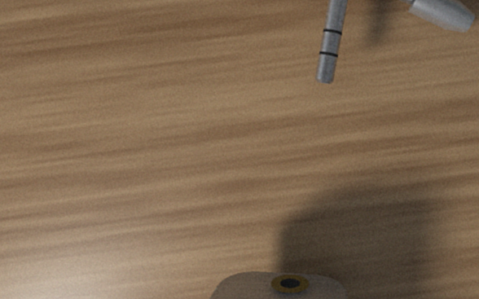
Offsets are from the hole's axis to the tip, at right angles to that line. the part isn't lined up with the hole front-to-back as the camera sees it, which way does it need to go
forward, toward the camera
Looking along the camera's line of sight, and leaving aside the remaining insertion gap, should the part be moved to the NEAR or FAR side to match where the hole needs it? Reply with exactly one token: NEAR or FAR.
NEAR
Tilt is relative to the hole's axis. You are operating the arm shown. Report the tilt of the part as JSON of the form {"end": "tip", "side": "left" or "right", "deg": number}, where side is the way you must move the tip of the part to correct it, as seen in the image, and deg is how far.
{"end": "tip", "side": "right", "deg": 6}
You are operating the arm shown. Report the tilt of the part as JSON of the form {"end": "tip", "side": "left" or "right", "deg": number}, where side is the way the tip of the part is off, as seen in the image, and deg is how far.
{"end": "tip", "side": "left", "deg": 6}
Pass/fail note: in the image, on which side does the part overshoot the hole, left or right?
Right
